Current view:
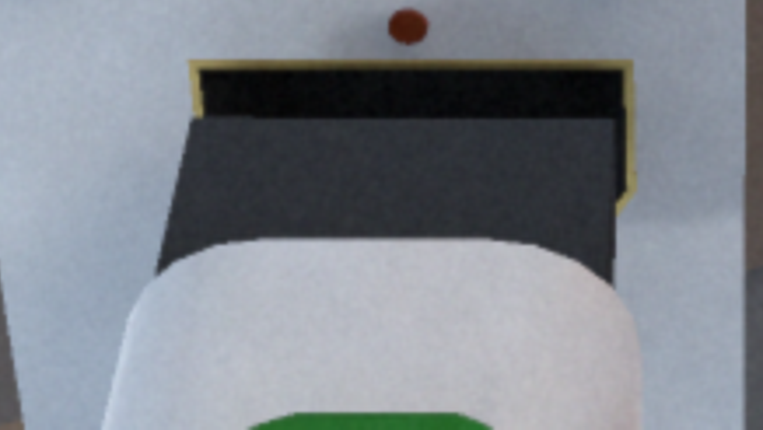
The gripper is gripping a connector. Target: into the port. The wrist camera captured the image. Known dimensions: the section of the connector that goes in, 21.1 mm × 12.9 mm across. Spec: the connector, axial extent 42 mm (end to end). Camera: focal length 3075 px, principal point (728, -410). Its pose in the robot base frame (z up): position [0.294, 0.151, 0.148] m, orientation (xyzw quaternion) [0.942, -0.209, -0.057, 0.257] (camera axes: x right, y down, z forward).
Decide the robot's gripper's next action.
It's lined up and straight, so push it straight in.

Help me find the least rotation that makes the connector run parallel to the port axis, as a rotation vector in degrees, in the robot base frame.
[0, 0, 0]

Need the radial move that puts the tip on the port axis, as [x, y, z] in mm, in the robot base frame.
[0.2, 0.0, 0.0]

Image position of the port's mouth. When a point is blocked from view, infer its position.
(418, 169)

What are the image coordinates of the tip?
(409, 212)

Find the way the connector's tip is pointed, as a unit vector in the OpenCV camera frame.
[0.00, -0.51, 0.86]

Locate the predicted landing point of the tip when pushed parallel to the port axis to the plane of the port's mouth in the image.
(414, 170)
